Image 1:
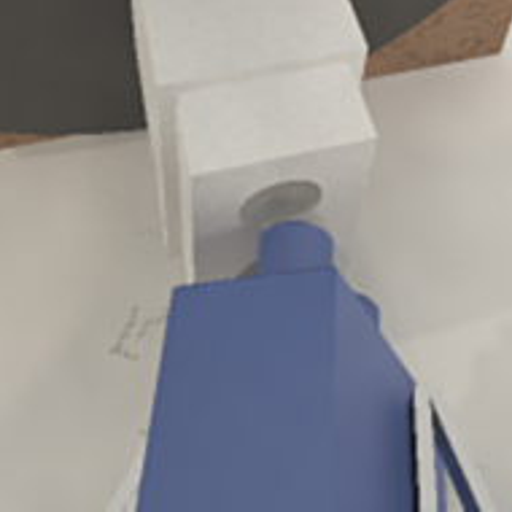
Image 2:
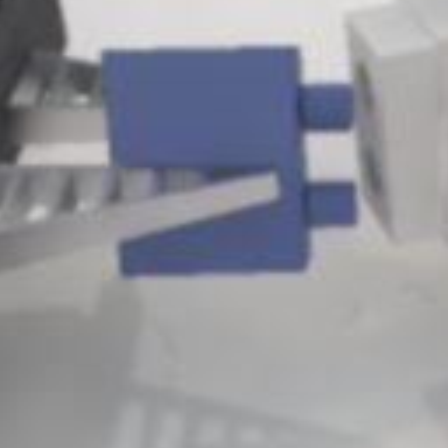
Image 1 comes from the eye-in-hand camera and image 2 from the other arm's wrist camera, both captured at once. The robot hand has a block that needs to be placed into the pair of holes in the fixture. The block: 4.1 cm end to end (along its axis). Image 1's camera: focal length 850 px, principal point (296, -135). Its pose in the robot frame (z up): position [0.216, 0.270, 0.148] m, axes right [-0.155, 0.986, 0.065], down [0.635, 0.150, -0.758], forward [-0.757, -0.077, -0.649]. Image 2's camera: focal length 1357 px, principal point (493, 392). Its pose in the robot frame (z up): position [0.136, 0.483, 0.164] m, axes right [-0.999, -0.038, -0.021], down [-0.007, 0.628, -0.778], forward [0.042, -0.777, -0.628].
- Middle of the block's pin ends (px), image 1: (321, 272)
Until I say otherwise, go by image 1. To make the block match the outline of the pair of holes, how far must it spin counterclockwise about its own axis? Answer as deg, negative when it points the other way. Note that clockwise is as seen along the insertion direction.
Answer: -24
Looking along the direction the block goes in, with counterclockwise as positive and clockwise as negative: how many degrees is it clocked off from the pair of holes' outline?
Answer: 24°
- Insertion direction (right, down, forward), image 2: [0.93, -0.25, 0.28]
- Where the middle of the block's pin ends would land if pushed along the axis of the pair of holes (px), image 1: (312, 238)
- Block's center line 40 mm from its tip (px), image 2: (124, 161)
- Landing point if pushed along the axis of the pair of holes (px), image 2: (377, 151)
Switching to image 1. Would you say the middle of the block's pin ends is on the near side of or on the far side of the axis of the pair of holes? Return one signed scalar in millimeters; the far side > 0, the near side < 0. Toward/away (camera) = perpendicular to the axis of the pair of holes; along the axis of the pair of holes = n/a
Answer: 2.5
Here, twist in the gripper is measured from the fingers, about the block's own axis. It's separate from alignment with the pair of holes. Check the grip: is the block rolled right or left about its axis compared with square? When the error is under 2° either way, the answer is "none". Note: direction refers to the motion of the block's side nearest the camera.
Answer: Left
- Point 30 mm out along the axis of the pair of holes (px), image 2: (203, 165)
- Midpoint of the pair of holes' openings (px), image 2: (369, 131)
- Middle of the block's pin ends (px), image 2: (354, 155)
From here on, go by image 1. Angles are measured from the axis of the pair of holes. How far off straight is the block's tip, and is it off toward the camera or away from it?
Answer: 5°, away from the camera
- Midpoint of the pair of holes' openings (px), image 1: (277, 239)
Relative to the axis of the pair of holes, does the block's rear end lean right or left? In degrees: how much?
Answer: Left, 18°
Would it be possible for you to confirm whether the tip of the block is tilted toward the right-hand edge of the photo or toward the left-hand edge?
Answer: It is tilted toward the right-hand edge.
